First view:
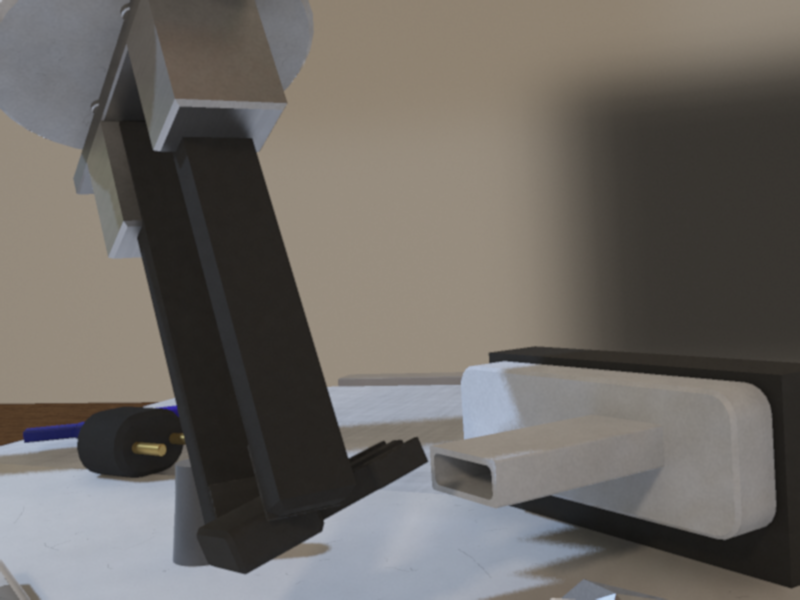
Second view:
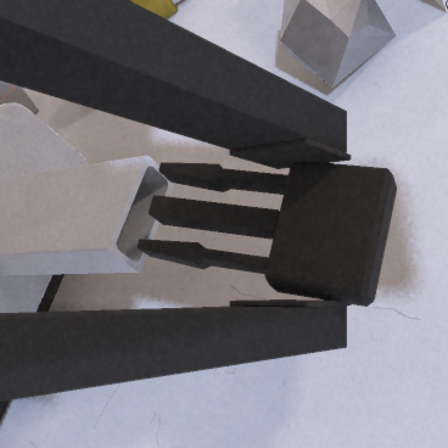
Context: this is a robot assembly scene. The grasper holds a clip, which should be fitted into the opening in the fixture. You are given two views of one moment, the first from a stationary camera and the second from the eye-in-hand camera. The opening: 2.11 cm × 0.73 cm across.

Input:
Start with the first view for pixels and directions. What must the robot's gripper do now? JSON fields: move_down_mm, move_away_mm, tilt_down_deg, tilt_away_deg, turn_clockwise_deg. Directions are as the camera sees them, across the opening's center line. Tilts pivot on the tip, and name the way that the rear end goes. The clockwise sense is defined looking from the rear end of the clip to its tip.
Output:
{"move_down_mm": 7.6, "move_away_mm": -2.6, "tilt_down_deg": -15, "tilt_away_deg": -6, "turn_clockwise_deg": 12}

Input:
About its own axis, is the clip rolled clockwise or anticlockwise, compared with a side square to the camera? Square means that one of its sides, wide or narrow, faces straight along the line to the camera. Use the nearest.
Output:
Clockwise

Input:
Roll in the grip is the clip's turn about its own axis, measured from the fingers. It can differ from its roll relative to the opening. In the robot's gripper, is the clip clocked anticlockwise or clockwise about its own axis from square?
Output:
Clockwise
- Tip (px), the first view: (404, 451)
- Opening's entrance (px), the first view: (462, 475)
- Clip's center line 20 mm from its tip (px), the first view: (325, 493)
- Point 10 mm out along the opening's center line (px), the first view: (423, 484)
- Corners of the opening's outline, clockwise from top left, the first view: (433, 452), (491, 466), (493, 501), (435, 484)
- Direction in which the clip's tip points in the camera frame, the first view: [0.80, -0.35, 0.48]
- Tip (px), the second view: (156, 209)
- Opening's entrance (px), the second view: (143, 213)
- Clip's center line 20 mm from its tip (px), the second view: (250, 221)
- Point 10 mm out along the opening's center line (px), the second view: (178, 210)
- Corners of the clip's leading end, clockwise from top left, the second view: (161, 161), (174, 174), (151, 257), (136, 248)
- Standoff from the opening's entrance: 11.6 mm
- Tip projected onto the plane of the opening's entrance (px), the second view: (114, 213)
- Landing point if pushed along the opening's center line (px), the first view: (448, 442)

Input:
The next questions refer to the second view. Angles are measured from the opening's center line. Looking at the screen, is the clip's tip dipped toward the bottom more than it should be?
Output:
No

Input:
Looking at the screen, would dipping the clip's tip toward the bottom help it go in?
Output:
Yes
